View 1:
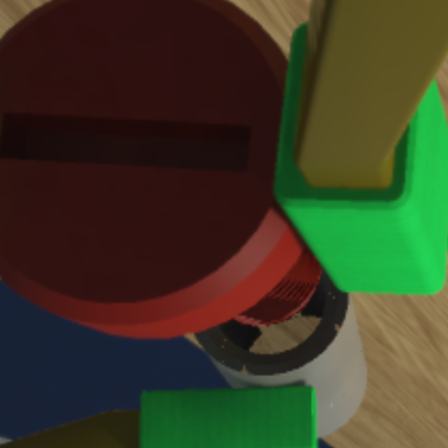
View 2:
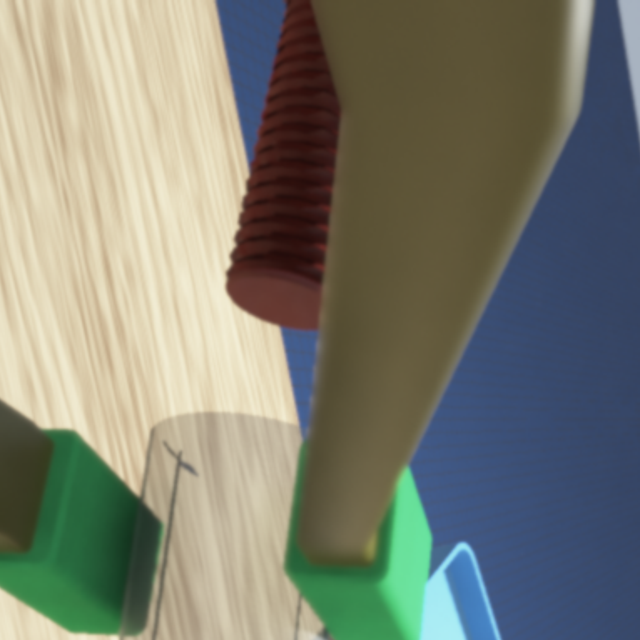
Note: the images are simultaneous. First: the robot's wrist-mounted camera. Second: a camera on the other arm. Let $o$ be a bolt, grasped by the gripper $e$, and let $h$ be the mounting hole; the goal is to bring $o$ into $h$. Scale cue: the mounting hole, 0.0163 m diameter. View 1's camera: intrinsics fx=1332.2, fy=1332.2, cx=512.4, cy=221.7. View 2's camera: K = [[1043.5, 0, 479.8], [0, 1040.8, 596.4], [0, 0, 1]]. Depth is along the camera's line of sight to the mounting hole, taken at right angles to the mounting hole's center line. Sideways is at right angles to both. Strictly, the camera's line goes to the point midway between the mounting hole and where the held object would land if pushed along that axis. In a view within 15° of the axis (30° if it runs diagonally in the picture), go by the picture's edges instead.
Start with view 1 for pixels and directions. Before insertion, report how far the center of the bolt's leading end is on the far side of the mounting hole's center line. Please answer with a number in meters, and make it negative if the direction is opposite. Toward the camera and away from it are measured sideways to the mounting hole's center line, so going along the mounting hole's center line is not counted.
-0.0023

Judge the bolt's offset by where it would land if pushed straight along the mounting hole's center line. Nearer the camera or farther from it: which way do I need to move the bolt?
Farther from it.
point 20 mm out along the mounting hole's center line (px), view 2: (266, 306)
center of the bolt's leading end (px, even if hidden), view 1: (262, 266)
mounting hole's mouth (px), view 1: (267, 295)
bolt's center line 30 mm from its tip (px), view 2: (327, 99)
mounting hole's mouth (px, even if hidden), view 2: (248, 452)

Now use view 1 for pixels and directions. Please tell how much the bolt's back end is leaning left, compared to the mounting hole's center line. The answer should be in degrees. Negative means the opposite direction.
6

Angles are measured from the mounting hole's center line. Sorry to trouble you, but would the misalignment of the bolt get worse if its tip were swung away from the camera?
Yes

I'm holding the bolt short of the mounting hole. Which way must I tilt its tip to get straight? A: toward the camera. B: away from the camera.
A
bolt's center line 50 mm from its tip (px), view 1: (162, 176)

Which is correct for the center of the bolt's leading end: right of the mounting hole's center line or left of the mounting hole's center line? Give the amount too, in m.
right, 0.0010 m

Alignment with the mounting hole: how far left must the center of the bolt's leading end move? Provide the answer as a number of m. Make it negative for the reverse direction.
0.0010
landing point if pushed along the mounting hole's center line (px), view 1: (279, 306)
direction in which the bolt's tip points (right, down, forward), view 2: [-0.16, 0.97, -0.18]
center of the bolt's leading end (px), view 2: (284, 305)
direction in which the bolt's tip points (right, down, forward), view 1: [0.00, 0.20, 0.98]
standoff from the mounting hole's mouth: 0.0212 m
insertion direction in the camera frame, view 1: [-0.06, 0.31, 0.95]
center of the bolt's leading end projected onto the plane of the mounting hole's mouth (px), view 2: (266, 458)

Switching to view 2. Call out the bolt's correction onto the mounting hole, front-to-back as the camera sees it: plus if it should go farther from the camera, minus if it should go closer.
-1.1 mm

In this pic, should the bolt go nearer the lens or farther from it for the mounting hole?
Nearer

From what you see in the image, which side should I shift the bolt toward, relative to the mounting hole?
The left
